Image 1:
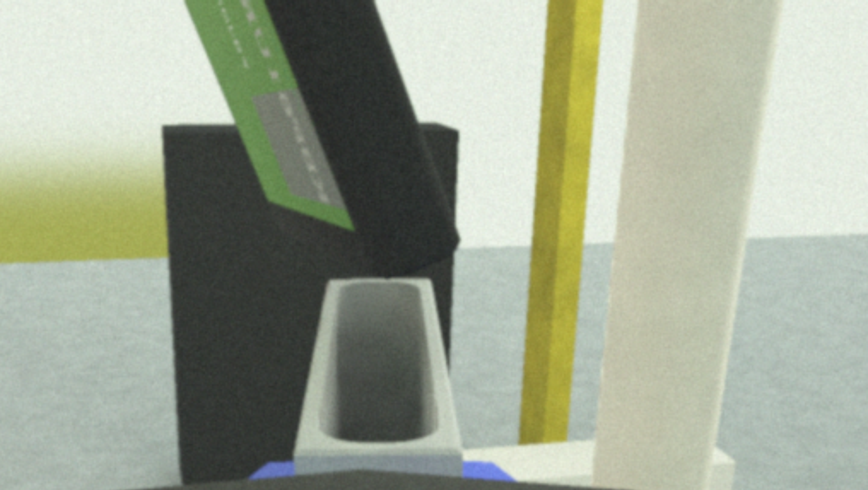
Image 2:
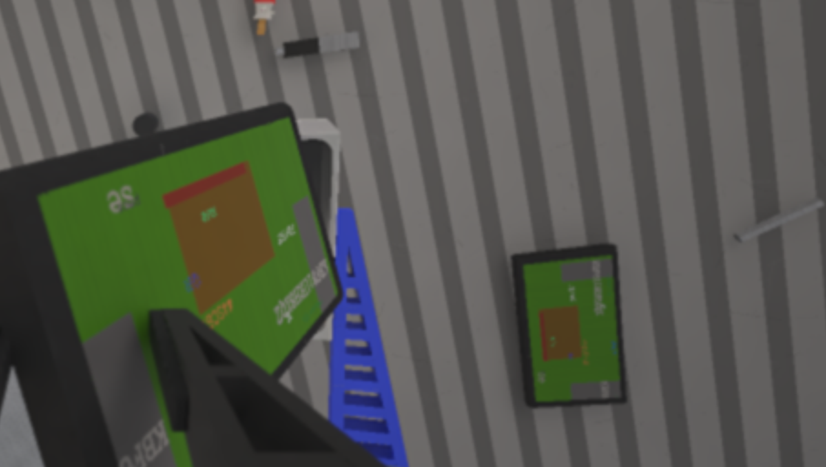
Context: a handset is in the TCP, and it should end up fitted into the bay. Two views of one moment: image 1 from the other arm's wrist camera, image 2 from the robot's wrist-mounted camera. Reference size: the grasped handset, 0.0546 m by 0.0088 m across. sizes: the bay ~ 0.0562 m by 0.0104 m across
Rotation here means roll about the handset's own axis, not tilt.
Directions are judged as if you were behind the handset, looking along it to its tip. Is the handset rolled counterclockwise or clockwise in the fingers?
counterclockwise
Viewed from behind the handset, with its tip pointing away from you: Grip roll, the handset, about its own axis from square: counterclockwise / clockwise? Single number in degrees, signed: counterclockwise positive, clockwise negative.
+21
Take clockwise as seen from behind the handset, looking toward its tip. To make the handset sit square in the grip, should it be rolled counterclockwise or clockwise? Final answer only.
clockwise
